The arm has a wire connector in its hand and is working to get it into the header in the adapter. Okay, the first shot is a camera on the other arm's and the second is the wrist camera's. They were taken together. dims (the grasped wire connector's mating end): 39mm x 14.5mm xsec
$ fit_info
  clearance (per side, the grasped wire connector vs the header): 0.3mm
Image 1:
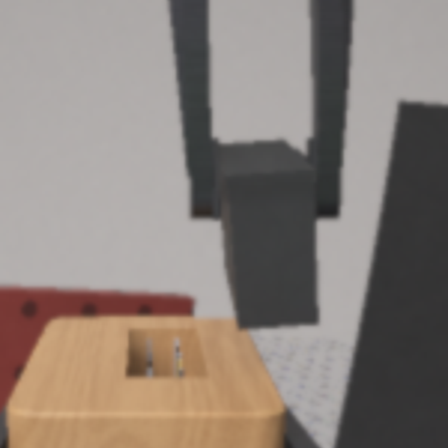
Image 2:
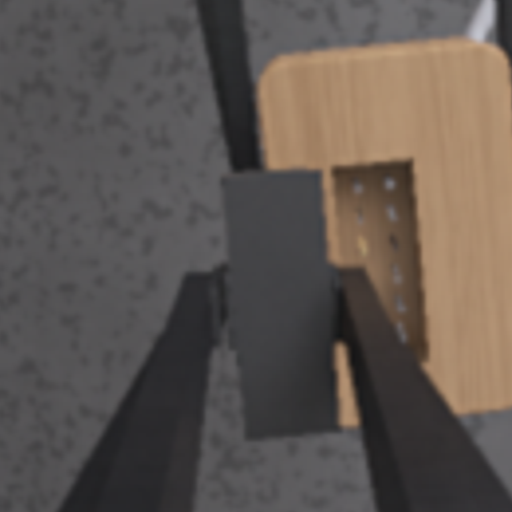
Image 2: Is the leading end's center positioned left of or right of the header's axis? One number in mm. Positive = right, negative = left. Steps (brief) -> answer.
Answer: Leading end at [271, 281], header at [381, 267]
Gap along the axis ≈ 12.0 mm
Pushed straight in, it lands at [272, 264]
Its miss has a component of 109.3 px left
Scale that way ≈ 5.39 px/mm
Offset = 109.3 / 5.39 = 20.3 mm
=> -20.3

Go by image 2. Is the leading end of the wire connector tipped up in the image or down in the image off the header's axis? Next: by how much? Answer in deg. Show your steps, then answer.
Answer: Leading end at [271, 281]
20 mm back along its center line: [279, 299]
If it were straight, that would be at [268, 315]
The difference has a component of 15.3 px up in the image
At about 6.08 px/mm, that's 15.3 / 6.08 = 2.5 mm
Its tail end leans asin(2.5 / 20) = 7° that way, so its leading end points down in the image
=> down, 7 deg

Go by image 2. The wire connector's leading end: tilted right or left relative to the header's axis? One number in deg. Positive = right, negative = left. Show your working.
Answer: Leading end at [271, 281]
20 mm back along its center line: [279, 299]
If it were straight, that would be at [268, 315]
The difference has a component of 10.7 px right
At about 6.35 px/mm, that's 10.7 / 6.35 = 1.7 mm
Its tail end leans asin(1.7 / 20) = 5° that way, so its leading end points left
=> -5

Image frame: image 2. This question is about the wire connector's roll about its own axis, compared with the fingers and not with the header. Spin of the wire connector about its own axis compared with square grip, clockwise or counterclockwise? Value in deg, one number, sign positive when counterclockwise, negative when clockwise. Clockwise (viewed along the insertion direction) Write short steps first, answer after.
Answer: Across its leading end, its midline runs from [230, 285] to [312, 278]
Square in the fingers, that would run from [229, 283] to [312, 279]
So it's rolled about 2° counterclockwise
=> 2
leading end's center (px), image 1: [267, 294]
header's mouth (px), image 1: [164, 349]
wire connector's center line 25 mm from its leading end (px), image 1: [259, 169]
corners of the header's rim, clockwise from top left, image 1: [129, 327], [196, 327], [209, 377], [125, 377]
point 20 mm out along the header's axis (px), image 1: [165, 252]
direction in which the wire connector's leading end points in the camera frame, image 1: [0.10, 0.91, 0.40]
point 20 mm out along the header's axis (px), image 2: [390, 297]
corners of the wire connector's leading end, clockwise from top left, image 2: [220, 174], [303, 167], [320, 385], [239, 393]
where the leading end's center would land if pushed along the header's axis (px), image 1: [265, 353]
